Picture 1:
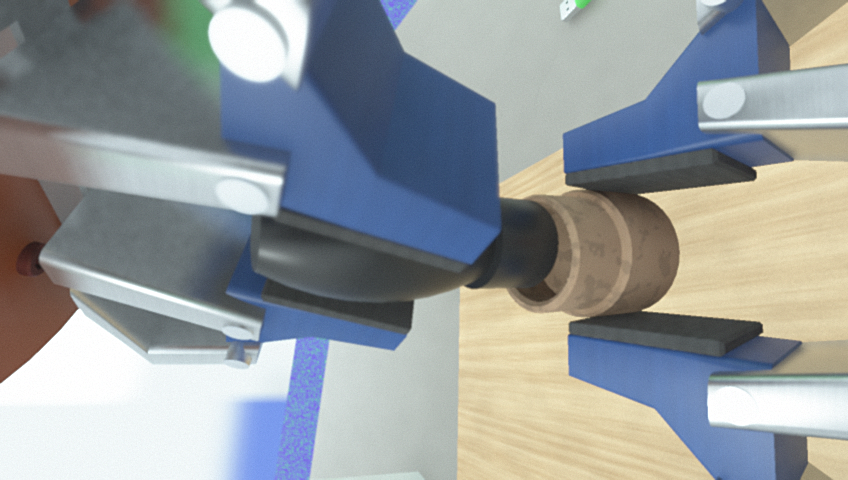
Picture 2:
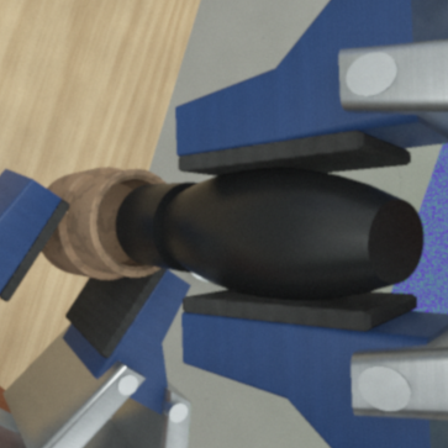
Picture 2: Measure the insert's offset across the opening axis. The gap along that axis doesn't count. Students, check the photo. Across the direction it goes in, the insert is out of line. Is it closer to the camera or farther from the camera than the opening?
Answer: Farther
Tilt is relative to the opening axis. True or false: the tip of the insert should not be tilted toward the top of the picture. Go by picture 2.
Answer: True
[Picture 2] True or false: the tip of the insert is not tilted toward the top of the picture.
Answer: False
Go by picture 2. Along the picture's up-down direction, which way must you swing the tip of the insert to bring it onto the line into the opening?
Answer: Downward
